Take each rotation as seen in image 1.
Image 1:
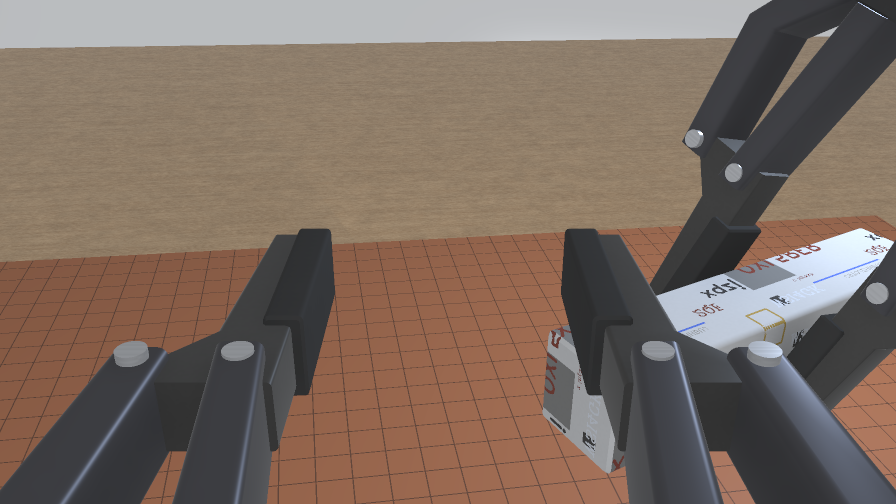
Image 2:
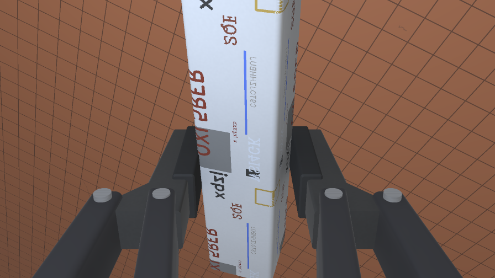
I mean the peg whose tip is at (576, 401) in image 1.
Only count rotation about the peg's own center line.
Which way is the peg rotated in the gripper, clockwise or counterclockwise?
counterclockwise
